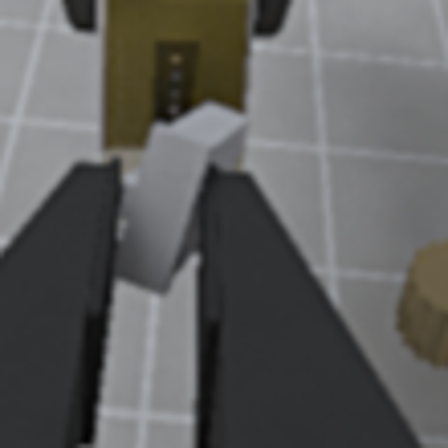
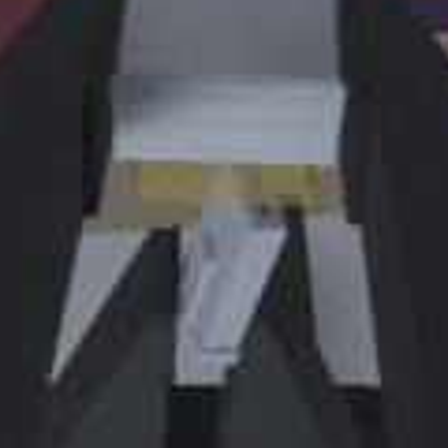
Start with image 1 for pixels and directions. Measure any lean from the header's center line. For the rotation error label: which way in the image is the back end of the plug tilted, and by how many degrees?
Left, 14°
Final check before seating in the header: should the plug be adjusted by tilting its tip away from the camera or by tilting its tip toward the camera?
It should be adjusted by tilting its tip 19° toward the camera.
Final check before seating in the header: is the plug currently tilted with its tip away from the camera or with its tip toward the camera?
It is tilted with its tip 19° away from the camera.
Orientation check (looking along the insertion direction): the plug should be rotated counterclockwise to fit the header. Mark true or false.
True
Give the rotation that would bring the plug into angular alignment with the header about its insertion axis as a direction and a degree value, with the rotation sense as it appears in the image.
anticlockwise 13 deg
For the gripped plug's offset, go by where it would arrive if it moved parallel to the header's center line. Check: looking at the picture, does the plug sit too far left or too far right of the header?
Too far right
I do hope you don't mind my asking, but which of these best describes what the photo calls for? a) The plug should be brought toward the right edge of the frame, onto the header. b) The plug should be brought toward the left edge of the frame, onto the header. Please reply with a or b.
b
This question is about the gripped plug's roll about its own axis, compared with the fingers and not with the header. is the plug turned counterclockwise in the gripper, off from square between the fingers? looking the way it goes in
no
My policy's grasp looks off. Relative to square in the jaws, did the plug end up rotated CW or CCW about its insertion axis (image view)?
CW
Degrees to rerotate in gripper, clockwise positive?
-13°
